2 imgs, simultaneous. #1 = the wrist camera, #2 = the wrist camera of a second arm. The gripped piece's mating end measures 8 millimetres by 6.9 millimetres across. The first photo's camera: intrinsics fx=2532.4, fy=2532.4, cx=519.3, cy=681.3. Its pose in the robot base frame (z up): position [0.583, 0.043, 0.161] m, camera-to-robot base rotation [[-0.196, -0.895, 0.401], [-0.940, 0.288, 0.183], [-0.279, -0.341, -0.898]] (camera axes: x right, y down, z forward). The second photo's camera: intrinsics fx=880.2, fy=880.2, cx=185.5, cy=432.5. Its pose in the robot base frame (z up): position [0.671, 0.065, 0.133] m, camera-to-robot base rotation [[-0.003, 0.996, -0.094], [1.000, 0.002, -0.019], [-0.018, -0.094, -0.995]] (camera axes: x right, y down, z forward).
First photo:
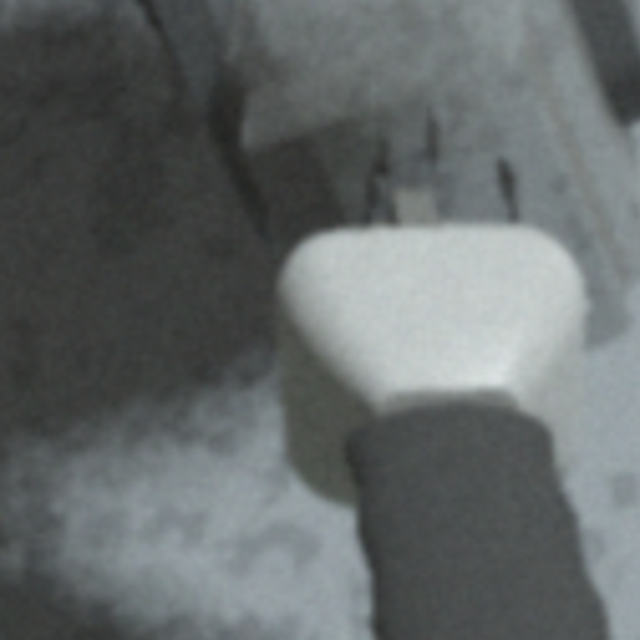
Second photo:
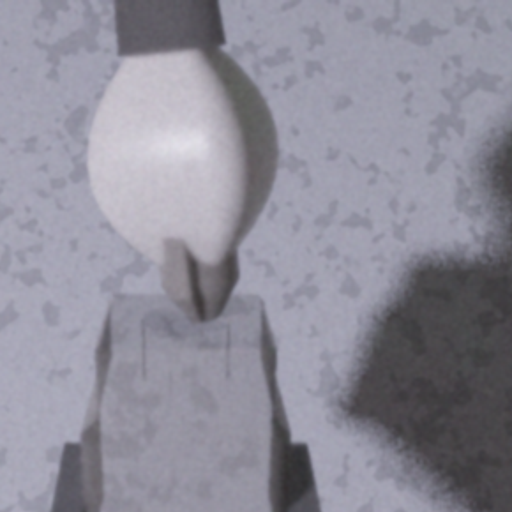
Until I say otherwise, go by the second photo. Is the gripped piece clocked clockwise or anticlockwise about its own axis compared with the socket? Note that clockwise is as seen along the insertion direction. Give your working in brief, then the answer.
Across its leading end, its midline runs from x=190, y=315 to x=220, y=315
Matched to the socket, that would run from x=188, y=317 to x=221, y=313
So it's rolled about 22° clockwise
Final answer: clockwise

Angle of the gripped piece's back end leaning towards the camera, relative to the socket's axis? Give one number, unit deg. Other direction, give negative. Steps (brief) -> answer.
If it were straight, the gripped piece would be seen about 73° from end-on
It's seen about 69° from end-on
Its back end leans 73 - 69 = 4° nearer to the camera, so its leading end points further from the camera
Final answer: 4

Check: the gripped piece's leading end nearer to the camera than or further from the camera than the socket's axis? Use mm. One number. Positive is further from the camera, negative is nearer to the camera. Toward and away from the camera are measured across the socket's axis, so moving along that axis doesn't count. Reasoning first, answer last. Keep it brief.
The second photo: leading end at x=205, y=315, socket at x=185, y=318
The first photo: leading end at x=406, y=255, socket at x=440, y=247
Let g be the gap along the axis, d the offset away from the second photo's camera, and s the offset to the right in the second photo
s ≈ 1.7 mm
In the second photo it looks 0.3 mm out along the axis: 0.96 g + 0.29 d = 0.3
In the first photo it looks 0.4 mm out along the axis: 0.47 g + 0.82 d + 0.32 s = 0.4
Solving: g = 0.4 mm, d = -0.4 mm
Final answer: -0.4

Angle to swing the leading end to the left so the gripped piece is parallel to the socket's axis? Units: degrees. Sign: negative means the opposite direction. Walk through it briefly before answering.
Leading end at x=205, y=315
20 mm back along its center line: x=174, y=73
If it were straight, that would be at x=207, y=69
The difference has a component of 33.1 px to the left
At about 12.83 px/mm, that's 33.1 / 12.83 = 2.6 mm
Its back end leans asin(2.6 / 20) = 7° that way, so its leading end points to the right
Final answer: 7
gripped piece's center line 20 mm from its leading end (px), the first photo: x=445, y=427
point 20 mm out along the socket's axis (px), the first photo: x=441, y=465
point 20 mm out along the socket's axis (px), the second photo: x=185, y=75
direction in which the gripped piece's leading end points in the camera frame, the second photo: [0.13, 0.87, 0.47]
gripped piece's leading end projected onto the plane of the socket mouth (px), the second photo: x=205, y=320
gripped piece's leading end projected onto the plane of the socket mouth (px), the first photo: x=406, y=251

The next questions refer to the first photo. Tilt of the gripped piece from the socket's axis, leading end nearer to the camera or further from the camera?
further

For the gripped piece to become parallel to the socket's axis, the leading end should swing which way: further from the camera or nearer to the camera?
nearer
